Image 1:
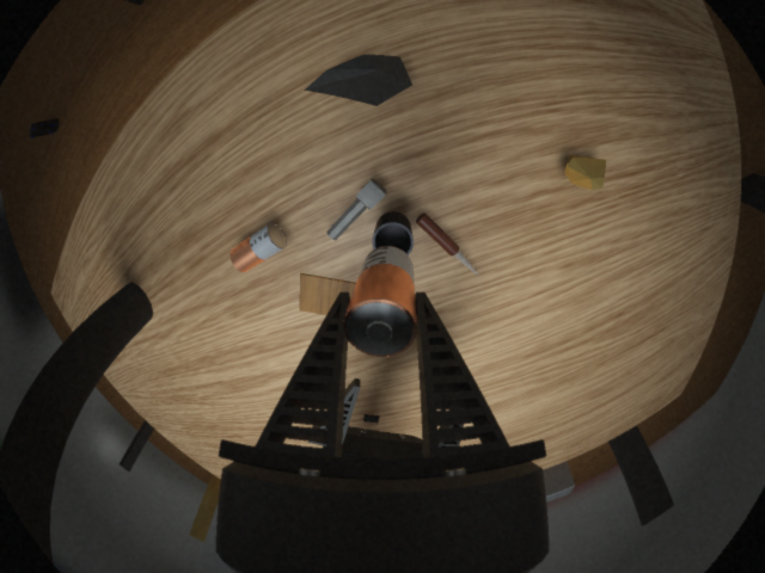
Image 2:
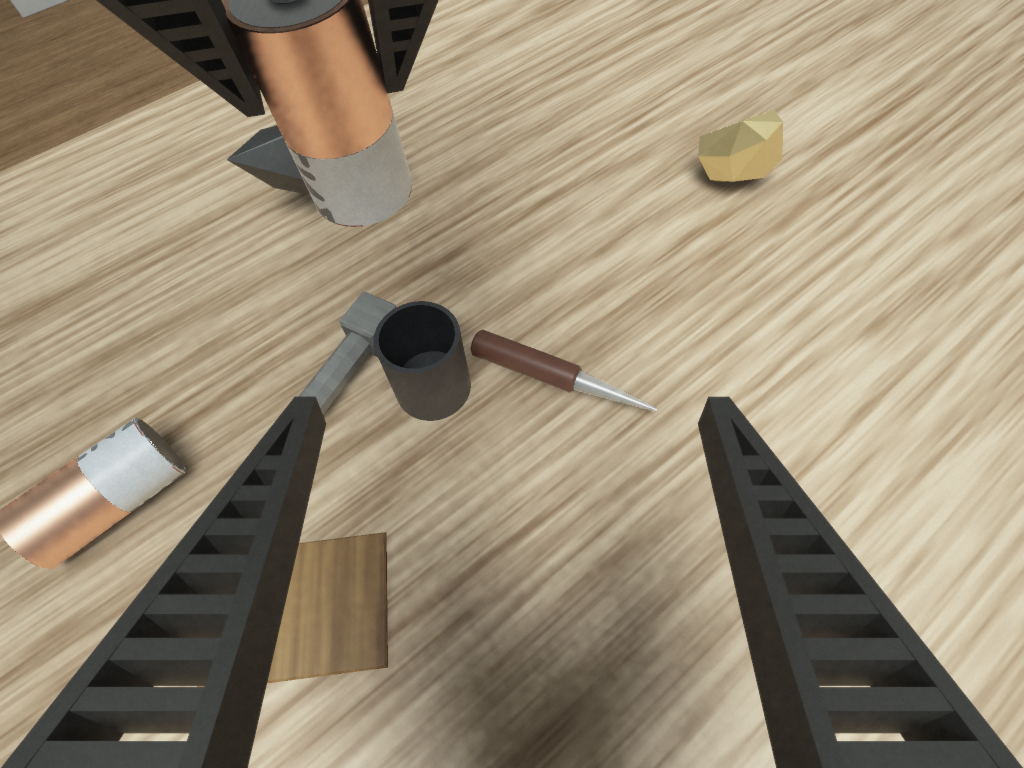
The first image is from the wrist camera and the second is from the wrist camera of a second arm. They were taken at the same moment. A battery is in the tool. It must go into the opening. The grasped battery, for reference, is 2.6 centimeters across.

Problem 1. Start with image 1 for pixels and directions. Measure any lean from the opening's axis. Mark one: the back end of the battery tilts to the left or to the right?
left
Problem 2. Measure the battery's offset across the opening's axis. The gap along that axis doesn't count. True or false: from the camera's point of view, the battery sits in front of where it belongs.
True
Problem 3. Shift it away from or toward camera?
Away
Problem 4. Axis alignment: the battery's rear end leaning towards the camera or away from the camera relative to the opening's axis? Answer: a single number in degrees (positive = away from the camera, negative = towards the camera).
0
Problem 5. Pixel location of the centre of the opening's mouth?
x=392, y=242
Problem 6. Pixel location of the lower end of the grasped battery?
x=387, y=269
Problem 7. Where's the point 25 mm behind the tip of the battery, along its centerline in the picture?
x=384, y=294
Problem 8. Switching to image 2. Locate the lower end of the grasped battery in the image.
x=363, y=191
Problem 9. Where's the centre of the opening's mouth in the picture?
x=416, y=335
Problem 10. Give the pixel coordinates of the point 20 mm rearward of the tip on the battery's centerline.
x=339, y=126
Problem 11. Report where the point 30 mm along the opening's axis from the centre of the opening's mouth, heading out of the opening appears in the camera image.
x=398, y=280
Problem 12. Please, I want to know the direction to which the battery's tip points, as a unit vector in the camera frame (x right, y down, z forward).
[0.07, 0.49, 0.87]
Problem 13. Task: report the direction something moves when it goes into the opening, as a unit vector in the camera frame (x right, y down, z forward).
[0.04, 0.49, 0.87]
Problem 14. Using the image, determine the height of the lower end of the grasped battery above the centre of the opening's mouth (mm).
60
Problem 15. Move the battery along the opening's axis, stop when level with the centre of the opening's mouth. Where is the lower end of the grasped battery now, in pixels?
x=408, y=323
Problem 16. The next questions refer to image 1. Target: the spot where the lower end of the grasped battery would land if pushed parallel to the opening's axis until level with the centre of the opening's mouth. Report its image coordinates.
x=390, y=234
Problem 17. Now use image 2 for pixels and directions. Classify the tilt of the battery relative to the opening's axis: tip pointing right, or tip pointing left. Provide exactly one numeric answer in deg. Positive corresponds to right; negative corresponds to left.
+2
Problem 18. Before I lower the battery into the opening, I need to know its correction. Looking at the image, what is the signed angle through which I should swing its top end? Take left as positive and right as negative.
-2°
